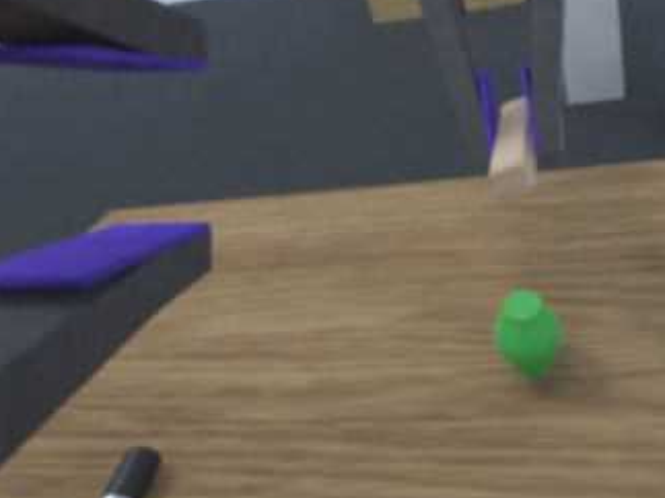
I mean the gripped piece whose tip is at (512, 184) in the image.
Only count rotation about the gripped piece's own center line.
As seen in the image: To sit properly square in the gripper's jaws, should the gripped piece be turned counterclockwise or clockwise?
Clockwise
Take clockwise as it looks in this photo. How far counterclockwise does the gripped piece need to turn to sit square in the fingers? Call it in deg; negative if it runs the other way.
-11.9
